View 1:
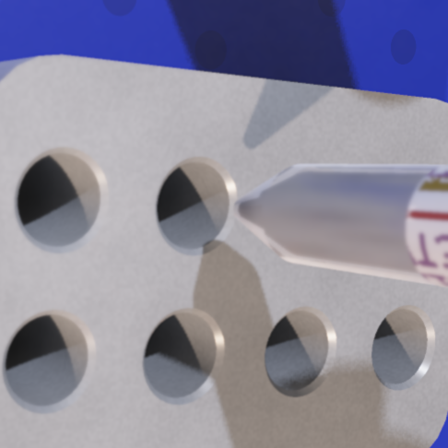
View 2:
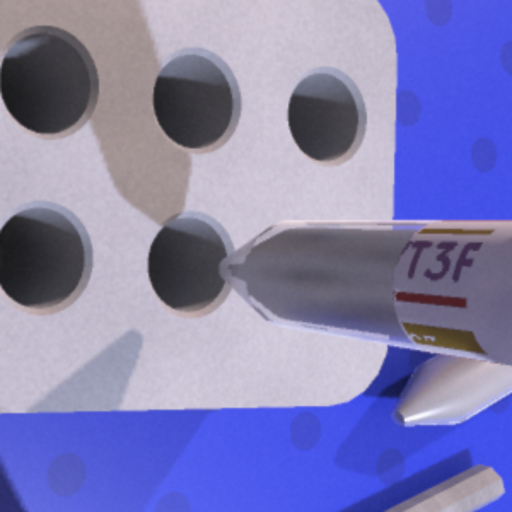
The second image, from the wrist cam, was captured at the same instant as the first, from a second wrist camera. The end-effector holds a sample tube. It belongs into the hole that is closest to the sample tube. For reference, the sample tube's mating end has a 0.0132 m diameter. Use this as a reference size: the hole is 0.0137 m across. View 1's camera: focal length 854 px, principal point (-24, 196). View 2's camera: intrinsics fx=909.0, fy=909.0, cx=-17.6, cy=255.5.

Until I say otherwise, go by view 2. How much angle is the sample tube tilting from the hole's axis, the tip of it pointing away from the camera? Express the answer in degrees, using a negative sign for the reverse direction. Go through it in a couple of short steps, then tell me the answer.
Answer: If it were straight, the sample tube would be seen about 36° from end-on
It's seen about 37° from end-on
Its back end leans 37 - 36 = 1° further from the camera, so its tip points nearer to the camera
=> -1
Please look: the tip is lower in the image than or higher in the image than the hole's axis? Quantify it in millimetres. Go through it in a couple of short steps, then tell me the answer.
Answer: Tip at (229, 268), hole at (191, 264)
Gap along the axis ≈ 9.7 mm
Pushed straight in, it lands at (188, 268)
Its miss has a component of 3.7 px toward the bottom of the picture
Scale that way ≈ 6.95 px/mm
Offset = 3.7 / 6.95 = 0.5 mm
=> lower, 0.5 mm
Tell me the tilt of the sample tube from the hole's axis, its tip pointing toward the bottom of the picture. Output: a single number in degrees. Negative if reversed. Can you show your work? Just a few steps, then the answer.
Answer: Tip at (229, 268)
30 mm back along its center line: (410, 284)
If it were straight, that would be at (407, 270)
The difference has a component of 13.2 px toward the bottom of the picture
At about 9.7 px/mm, that's 13.2 / 9.7 = 1.4 mm
Its back end leans asin(1.4 / 30) = 3° that way, so its tip points toward the top of the picture
=> -3
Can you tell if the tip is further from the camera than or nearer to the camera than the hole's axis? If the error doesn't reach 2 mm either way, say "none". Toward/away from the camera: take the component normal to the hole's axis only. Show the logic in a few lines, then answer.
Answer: View 2: tip at (229, 268), hole at (191, 264)
View 1: tip at (242, 209), hole at (197, 206)
Let g be the gap along the axis, d the offset away from view 2's camera, and s the offset downward in view 2
s ≈ 0.5 mm
In view 2 it looks 4.9 mm out along the axis: 0.56 g + 0.83 d = 4.9
In view 1 it looks 6.3 mm out along the axis: 0.61 g - 0.79 d - 0.09 s = 6.3
Solving: g = 9.6 mm, d = -0.6 mm
=> none
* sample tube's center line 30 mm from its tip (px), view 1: (418, 223)
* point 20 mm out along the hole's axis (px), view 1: (290, 220)
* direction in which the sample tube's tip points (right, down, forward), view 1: [-0.37, -0.04, 0.93]
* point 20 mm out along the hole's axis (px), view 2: (285, 265)
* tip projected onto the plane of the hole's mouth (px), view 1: (201, 202)
